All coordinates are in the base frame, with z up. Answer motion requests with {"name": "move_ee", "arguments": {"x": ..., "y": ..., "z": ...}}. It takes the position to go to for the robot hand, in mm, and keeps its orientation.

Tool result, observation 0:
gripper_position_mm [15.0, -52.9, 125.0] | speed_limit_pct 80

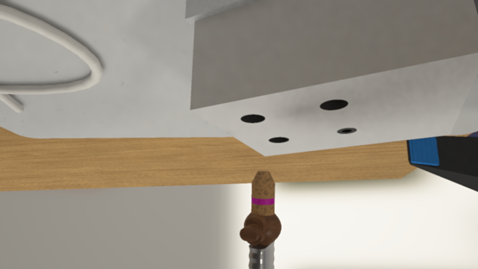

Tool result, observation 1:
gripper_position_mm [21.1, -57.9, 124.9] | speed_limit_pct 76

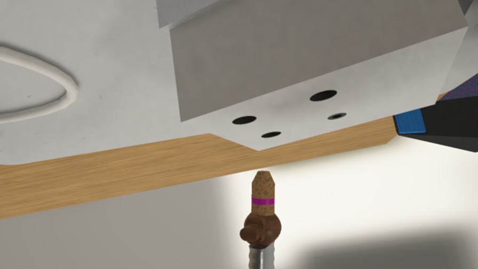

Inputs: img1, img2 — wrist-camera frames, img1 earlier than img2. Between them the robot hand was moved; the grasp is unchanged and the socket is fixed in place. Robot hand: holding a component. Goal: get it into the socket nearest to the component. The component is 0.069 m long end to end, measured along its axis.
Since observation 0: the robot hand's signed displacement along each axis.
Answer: [6.1, -5.0, -0.1]

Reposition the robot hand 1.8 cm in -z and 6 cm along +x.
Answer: {"name": "move_ee", "arguments": {"x": 81.1, "y": -57.9, "z": 106.9}}
